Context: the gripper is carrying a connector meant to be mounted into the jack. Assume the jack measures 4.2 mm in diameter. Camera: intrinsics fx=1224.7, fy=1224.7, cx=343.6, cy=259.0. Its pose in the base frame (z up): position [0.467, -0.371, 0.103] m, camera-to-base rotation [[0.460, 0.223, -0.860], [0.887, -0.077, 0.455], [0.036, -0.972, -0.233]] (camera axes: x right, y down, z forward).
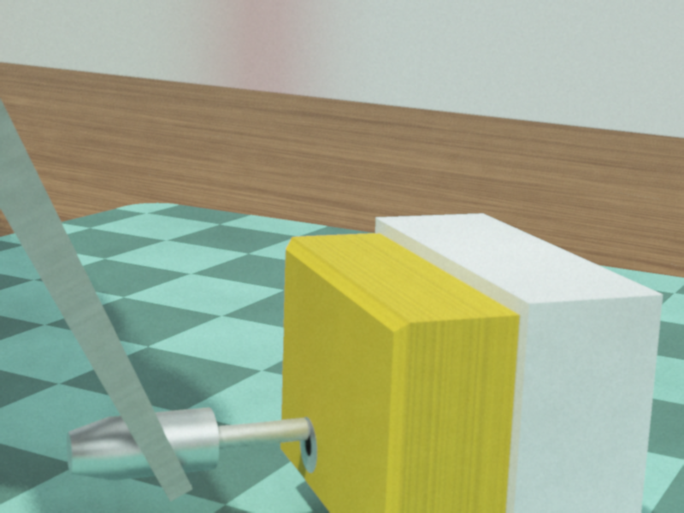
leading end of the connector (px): (307, 428)
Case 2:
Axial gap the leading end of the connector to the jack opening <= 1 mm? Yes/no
yes
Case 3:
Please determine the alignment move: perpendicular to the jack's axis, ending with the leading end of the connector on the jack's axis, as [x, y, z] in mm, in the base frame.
[0.1, 0.0, -3.1]
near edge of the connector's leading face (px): (310, 428)
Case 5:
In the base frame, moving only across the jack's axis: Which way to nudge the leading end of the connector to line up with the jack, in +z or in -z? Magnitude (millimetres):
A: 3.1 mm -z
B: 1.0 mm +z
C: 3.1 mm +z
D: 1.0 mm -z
A
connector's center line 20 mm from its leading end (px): (200, 439)
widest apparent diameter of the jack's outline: 23 px
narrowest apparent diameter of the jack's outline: 7 px
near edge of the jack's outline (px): (311, 444)
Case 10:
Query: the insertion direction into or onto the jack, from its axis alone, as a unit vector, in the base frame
[0.13, 0.99, 0.00]
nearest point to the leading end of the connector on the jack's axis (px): (307, 444)
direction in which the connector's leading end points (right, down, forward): [0.94, -0.05, 0.34]
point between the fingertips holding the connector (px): (169, 474)
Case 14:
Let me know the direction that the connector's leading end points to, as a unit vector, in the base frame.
[0.13, 0.99, 0.00]
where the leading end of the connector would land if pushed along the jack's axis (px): (308, 428)
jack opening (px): (308, 444)
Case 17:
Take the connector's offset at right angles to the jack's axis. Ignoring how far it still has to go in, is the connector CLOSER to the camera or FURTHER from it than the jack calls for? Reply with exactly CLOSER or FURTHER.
CLOSER
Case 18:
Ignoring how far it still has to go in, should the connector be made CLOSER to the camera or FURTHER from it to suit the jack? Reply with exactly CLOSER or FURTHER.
FURTHER
